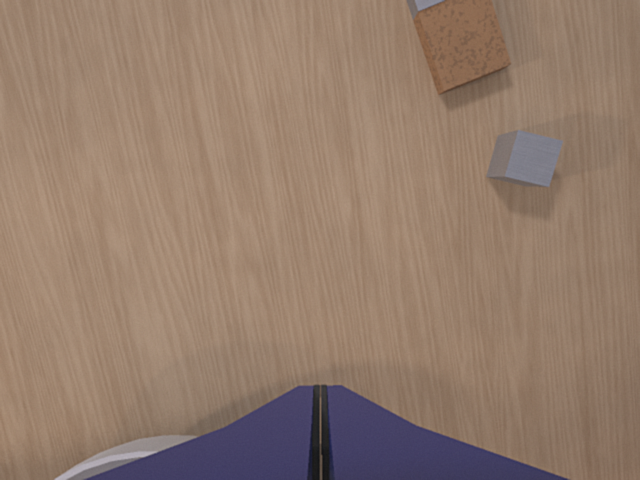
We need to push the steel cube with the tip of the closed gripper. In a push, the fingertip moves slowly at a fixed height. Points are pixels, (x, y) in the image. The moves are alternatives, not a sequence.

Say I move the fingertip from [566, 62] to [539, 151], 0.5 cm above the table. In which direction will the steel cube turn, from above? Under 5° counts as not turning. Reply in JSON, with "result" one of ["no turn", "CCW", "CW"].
{"result": "CW"}

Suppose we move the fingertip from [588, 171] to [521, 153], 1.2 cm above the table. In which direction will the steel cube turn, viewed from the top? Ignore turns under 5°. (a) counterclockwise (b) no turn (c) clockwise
a

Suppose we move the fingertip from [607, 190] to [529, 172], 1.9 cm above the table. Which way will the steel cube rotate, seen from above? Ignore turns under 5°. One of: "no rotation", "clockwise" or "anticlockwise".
clockwise
